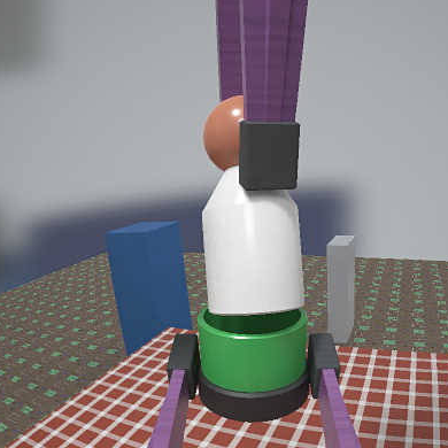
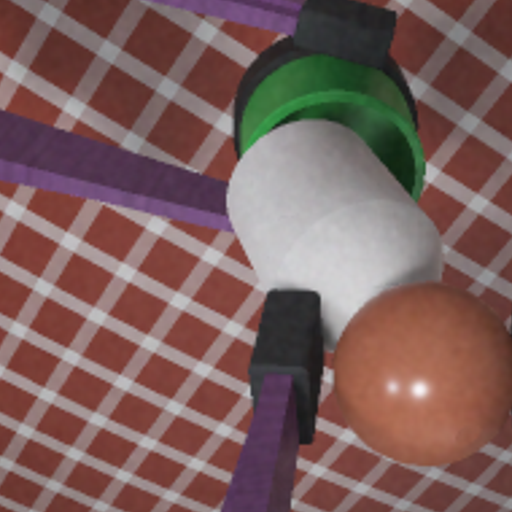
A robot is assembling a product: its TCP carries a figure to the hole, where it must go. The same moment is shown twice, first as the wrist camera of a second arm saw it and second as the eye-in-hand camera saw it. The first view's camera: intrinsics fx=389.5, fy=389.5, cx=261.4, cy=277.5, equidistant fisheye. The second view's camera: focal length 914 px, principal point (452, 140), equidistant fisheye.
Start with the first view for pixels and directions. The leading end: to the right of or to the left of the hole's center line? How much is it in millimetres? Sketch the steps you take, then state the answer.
Leading end at (256, 308), hole at (252, 314)
Gap along the axis ≈ 3.5 mm
Pushed straight in, it lands at (257, 321)
Its miss has a component of 4.7 px to the right
Scale that way ≈ 3.65 px/mm
Offset = 4.7 / 3.65 = 1.3 mm
Answer: 1.3 mm right
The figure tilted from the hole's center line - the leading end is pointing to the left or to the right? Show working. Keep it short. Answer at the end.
Leading end at (256, 308)
50 mm back along its center line: (243, 125)
If it were straight, that would be at (254, 113)
The difference has a component of 10.6 px to the left
At about 3.88 px/mm, that's 10.6 / 3.88 = 2.7 mm
Its tail end leans asin(2.7 / 50) = 3° that way, so its leading end points to the right
Answer: right
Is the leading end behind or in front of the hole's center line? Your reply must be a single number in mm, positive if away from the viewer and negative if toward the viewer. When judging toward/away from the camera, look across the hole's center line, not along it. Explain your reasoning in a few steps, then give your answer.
The first view: leading end at (256, 308), hole at (252, 314)
The second view: leading end at (302, 189), hole at (333, 177)
Let g be the gap along the axis, d the offset away from the first view's camera, and s the offset to the right in the first view
s ≈ 1.3 mm
In the first view it looks 1.3 mm out along the axis: 0.93 g + 0.37 d = 1.3
In the second view it looks -5.3 mm across the axis (right is positive): 0.93 d - 0.37 s = -5.3
Solving: g = 3.5 mm, d = -5.2 mm
Answer: -5.2
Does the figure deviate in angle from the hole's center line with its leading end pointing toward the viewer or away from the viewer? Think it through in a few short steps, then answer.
If it were straight, the figure would be seen about 69° from end-on
It's seen about 84° from end-on
Its tail end leans 84 - 69 = 15° away from the viewer, so its leading end points toward the viewer
Answer: toward
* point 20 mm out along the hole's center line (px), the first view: (250, 243)
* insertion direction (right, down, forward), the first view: [0.01, 0.96, 0.29]
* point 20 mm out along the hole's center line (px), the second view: (345, 244)
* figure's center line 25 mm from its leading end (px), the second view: (358, 275)
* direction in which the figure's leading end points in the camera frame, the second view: [-0.45, -0.43, 0.78]
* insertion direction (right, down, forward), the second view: [-0.20, -0.45, 0.87]
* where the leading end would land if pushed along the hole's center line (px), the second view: (301, 179)
